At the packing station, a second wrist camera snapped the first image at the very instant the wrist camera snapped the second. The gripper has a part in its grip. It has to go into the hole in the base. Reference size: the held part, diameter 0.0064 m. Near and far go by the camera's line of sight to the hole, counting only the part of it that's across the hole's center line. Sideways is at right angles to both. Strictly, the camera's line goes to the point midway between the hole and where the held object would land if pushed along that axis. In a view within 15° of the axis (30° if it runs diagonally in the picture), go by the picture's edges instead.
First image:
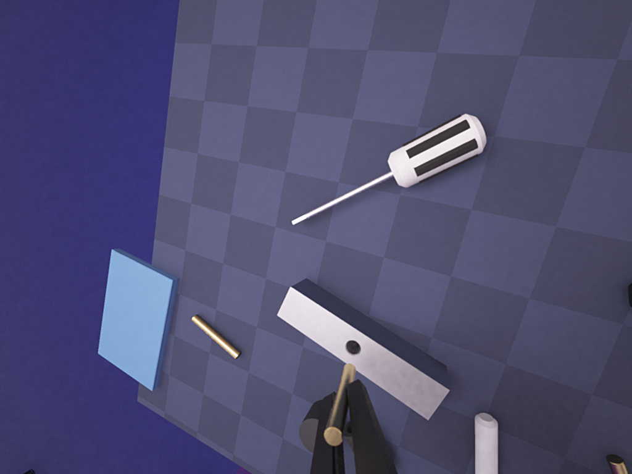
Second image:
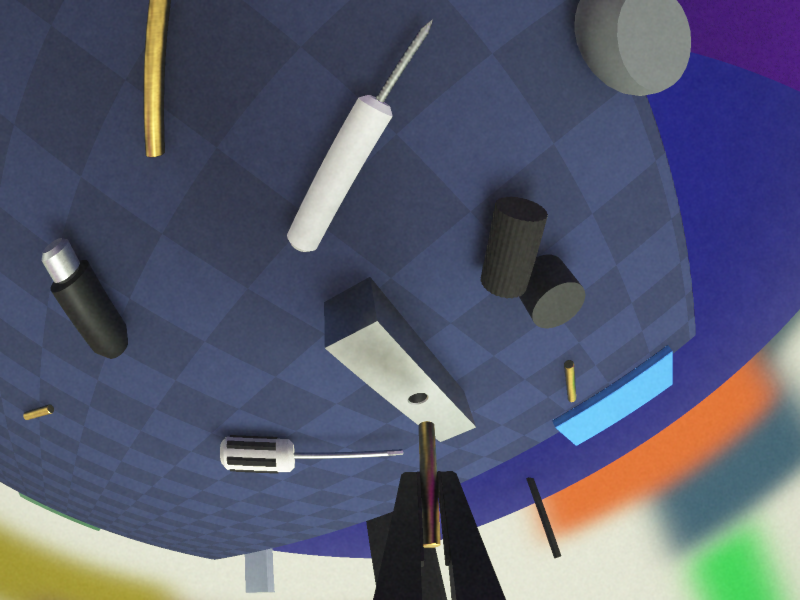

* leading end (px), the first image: [349, 369]
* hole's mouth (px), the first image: [353, 347]
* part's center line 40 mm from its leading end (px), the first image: [337, 420]
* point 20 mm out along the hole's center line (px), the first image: [343, 366]
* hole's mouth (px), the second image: [418, 398]
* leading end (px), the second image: [426, 424]
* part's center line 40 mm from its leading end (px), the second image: [430, 522]
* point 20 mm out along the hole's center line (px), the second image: [427, 439]
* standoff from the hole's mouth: 15.3 mm
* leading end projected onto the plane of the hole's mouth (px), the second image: [418, 393]
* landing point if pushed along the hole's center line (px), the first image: [356, 354]
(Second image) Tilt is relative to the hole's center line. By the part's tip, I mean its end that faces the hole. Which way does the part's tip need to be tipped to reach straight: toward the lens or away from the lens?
Toward the lens, by 2°.
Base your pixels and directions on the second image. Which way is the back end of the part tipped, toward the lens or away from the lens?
Toward the lens
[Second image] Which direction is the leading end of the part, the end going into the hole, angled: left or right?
right
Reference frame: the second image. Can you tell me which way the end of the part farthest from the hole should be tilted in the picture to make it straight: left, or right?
Right
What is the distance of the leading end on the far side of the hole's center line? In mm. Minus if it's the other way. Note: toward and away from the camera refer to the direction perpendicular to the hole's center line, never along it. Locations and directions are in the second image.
-4.1
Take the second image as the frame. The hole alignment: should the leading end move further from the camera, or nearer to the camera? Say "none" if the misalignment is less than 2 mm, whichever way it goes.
further
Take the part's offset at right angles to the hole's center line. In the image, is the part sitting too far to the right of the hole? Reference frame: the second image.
Yes
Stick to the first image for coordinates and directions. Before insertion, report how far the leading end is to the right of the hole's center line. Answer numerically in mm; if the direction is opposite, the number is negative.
3.5
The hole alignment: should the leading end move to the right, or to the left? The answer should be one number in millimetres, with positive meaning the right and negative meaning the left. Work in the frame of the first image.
-3.5
